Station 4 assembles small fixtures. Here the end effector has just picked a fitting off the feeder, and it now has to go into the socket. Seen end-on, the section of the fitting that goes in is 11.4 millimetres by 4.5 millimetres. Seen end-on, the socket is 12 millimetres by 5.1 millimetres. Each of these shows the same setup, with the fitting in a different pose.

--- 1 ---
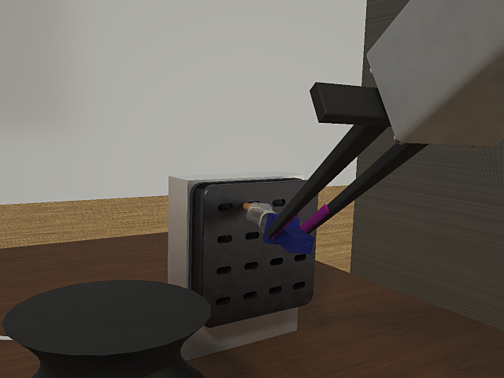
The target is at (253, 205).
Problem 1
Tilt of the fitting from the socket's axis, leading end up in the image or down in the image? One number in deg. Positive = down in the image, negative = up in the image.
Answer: -11

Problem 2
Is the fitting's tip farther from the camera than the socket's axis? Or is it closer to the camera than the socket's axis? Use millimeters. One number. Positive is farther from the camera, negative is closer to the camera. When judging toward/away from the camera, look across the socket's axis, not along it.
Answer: -4

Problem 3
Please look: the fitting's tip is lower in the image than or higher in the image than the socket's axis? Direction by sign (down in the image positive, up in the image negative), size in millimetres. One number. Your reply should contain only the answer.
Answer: +1

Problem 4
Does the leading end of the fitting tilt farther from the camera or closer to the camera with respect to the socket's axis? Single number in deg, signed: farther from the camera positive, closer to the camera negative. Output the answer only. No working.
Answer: +9

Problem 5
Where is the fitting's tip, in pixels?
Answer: (250, 206)

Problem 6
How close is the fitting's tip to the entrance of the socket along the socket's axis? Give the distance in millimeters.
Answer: 2 mm

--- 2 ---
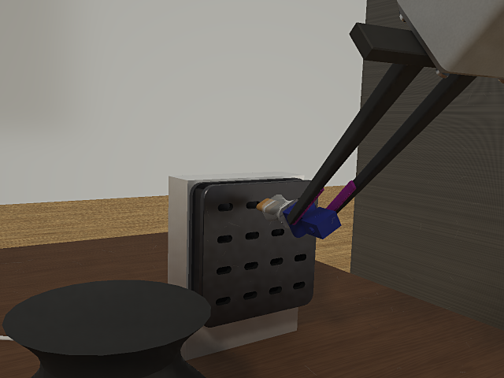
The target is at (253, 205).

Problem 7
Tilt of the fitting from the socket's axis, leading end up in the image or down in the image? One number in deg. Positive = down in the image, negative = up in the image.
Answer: -2

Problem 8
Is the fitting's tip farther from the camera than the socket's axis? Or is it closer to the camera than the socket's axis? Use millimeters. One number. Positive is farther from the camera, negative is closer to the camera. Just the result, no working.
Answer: -1

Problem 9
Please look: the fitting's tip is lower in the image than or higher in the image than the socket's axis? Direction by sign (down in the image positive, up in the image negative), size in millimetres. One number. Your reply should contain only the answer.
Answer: -2

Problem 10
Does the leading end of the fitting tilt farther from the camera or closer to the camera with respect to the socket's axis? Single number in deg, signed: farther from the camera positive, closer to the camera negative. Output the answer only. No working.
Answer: +7

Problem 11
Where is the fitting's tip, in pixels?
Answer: (263, 204)

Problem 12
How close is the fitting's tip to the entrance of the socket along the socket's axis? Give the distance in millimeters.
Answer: 11 mm

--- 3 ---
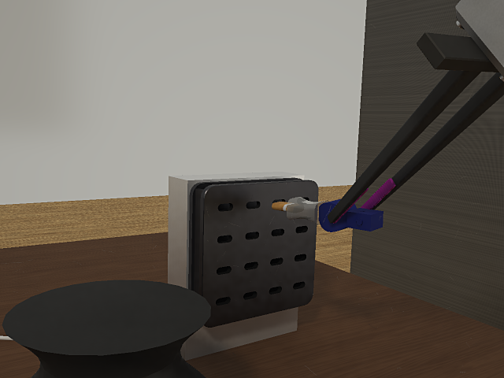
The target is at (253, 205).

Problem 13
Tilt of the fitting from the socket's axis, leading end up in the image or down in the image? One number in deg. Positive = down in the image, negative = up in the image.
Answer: +4

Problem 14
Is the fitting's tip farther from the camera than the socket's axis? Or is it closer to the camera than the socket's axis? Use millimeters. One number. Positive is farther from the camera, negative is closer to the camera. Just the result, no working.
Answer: +5

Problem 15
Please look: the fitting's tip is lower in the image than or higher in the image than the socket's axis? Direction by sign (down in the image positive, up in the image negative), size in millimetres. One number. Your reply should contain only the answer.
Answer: -4

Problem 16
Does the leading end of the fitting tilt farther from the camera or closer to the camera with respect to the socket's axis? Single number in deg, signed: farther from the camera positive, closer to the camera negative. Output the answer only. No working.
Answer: -12

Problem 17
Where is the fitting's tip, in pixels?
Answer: (277, 205)

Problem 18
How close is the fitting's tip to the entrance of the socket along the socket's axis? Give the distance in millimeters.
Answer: 19 mm

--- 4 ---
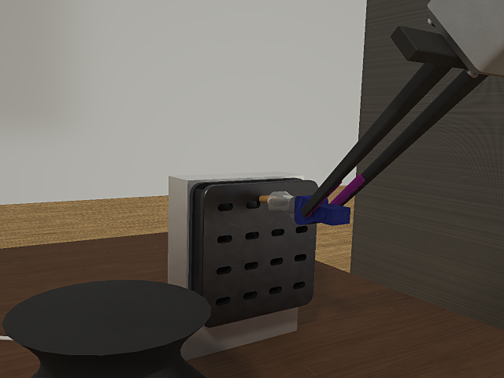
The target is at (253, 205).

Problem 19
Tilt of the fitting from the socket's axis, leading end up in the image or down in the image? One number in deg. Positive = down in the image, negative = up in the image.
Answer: 0

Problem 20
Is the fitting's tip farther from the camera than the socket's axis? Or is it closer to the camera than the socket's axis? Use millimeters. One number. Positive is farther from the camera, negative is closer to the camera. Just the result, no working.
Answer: +6

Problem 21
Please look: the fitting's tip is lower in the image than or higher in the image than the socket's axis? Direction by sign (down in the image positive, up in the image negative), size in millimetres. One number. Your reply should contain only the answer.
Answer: -6

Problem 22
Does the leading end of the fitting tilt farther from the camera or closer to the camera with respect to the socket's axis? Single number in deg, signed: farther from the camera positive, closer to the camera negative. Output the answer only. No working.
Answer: 0

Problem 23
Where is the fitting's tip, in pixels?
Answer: (265, 198)

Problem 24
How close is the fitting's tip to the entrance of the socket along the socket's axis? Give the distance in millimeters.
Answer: 3 mm

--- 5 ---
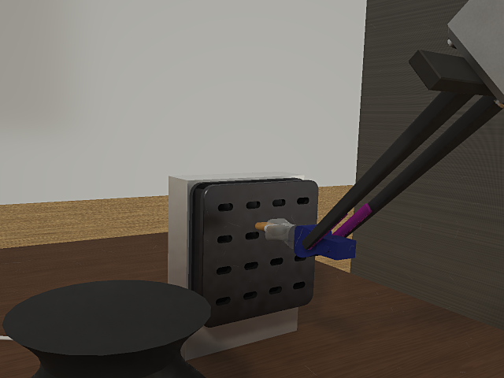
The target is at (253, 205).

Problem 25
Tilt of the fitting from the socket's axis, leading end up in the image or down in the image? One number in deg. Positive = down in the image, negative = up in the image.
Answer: +1

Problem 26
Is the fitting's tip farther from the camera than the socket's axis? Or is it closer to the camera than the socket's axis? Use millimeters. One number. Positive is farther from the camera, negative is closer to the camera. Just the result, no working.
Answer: -7

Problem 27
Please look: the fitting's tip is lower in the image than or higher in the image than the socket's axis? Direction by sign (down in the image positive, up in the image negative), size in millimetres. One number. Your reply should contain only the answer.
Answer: +11

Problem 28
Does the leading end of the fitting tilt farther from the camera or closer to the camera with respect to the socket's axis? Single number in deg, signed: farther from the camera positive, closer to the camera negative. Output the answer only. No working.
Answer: -1

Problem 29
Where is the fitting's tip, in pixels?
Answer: (261, 225)

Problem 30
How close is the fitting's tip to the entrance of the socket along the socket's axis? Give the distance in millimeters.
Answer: 25 mm

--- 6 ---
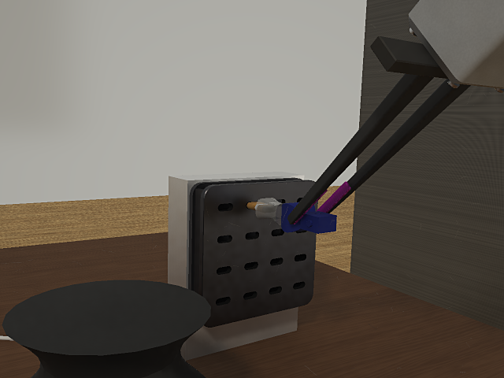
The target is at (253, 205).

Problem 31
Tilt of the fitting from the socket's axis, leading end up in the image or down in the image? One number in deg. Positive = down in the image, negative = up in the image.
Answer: 0

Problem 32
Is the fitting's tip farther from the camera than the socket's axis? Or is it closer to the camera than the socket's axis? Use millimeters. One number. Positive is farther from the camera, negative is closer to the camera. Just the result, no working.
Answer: 0

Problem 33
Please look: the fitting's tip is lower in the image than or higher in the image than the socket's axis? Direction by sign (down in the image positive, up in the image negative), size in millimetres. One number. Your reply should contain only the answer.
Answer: 0

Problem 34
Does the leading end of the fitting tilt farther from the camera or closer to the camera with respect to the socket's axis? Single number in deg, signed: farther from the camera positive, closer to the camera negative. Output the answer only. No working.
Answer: 0

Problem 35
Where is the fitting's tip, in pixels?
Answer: (253, 205)

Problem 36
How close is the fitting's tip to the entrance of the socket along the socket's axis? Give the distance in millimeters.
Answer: 0 mm

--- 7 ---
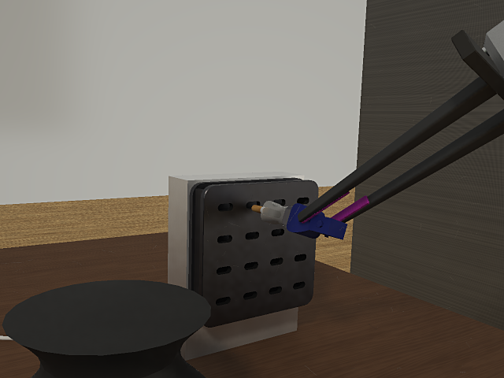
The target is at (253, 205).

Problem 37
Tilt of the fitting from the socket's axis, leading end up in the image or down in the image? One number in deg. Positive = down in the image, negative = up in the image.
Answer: +1

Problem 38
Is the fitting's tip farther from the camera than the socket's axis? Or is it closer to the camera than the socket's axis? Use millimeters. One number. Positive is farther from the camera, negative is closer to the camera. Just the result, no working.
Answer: 0

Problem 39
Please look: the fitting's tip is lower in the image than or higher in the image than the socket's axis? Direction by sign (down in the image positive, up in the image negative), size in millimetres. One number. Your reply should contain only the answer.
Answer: +2

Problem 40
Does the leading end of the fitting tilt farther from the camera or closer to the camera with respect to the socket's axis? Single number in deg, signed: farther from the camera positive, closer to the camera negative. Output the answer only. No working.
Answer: -2

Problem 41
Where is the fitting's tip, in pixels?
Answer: (257, 209)

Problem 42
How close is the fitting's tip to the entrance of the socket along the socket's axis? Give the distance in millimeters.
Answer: 7 mm

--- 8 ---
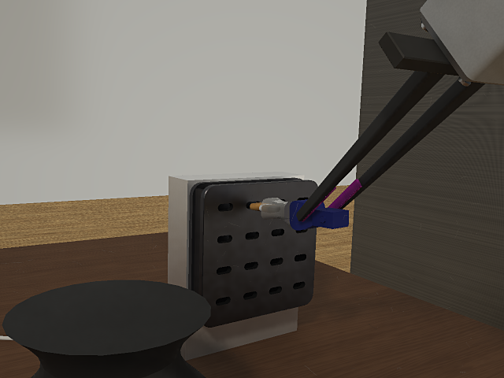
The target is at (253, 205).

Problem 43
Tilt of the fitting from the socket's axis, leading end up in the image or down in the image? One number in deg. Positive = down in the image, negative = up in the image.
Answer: +4

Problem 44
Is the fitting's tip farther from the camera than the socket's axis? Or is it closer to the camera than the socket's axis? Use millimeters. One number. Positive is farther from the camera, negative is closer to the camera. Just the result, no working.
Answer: -2

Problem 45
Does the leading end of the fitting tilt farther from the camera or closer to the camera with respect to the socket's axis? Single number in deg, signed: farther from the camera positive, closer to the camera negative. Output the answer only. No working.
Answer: -5

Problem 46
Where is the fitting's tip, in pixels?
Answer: (255, 206)

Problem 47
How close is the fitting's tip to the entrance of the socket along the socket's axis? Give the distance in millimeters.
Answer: 6 mm
